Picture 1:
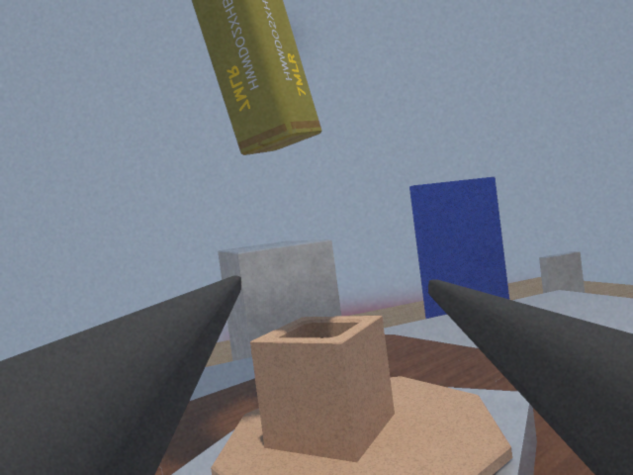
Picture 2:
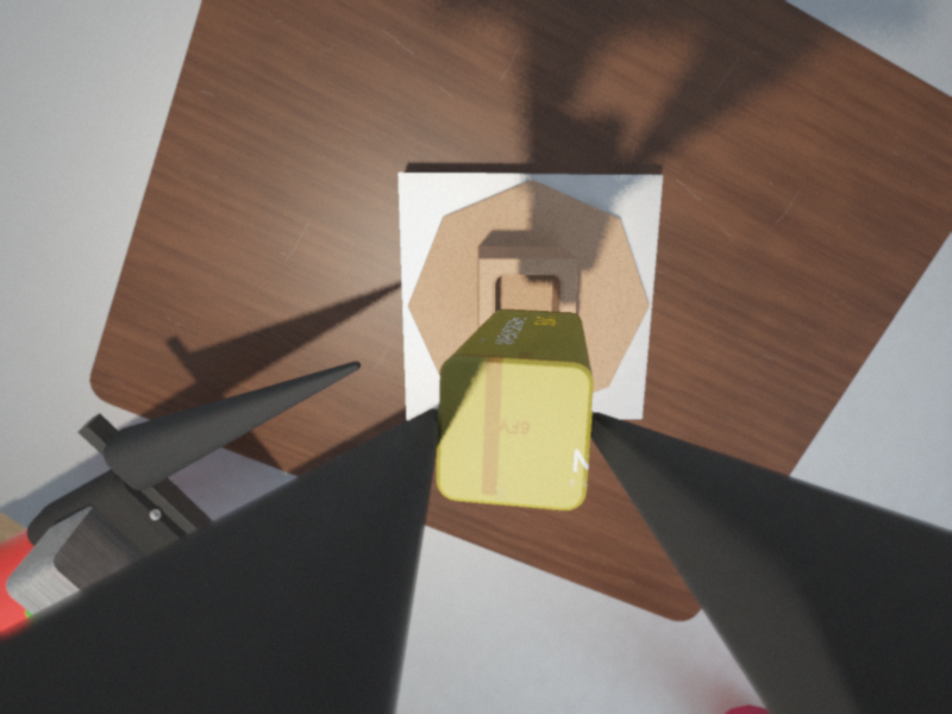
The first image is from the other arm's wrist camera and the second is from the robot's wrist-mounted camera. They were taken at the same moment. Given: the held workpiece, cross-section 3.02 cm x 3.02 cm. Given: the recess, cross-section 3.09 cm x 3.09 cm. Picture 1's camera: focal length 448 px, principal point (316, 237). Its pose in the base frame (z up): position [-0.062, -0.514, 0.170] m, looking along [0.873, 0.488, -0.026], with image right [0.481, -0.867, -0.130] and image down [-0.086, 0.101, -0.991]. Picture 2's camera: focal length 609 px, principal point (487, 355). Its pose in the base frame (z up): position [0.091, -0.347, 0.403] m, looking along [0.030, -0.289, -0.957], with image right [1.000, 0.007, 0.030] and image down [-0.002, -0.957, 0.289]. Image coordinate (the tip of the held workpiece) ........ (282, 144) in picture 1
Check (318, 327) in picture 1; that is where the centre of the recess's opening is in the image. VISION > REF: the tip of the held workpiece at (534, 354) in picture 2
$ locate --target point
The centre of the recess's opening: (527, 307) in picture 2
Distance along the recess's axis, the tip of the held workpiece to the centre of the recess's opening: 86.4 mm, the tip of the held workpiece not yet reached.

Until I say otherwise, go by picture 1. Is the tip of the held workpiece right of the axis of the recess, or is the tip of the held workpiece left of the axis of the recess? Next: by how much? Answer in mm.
Left, 5.4 mm
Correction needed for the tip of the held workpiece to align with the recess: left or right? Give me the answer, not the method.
Right
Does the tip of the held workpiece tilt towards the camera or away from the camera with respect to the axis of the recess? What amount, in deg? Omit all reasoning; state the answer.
Away, 4.6°
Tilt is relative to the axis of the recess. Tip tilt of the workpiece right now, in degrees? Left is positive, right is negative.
-9.9°
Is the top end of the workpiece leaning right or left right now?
Left
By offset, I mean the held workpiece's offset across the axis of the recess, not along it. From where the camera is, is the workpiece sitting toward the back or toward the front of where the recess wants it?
front
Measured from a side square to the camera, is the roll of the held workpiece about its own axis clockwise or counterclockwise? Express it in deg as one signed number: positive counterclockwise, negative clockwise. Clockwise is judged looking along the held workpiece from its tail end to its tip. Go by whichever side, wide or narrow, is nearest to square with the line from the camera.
-31.9
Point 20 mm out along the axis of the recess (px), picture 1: (313, 285)
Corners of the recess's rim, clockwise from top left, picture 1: (273, 336), (307, 320), (362, 319), (333, 337)
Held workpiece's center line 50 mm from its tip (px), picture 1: (248, 34)
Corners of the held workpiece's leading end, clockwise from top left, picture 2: (494, 310), (580, 314), (574, 398), (491, 393)
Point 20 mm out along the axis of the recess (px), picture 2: (531, 317)
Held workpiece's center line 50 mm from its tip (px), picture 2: (524, 390)
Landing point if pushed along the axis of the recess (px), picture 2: (515, 301)
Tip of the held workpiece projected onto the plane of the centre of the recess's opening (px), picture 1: (307, 331)
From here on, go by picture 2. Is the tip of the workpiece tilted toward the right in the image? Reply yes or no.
yes
